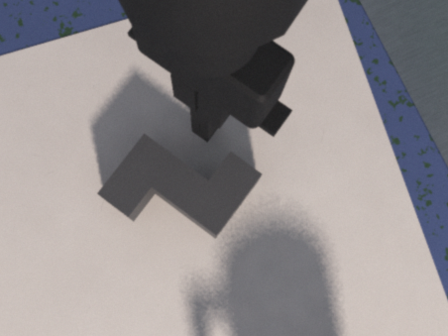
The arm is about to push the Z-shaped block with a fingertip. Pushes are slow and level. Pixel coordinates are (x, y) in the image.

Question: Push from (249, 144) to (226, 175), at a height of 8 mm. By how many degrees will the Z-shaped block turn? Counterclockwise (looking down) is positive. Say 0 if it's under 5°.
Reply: -9

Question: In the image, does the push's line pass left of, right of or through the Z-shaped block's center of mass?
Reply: Right of it
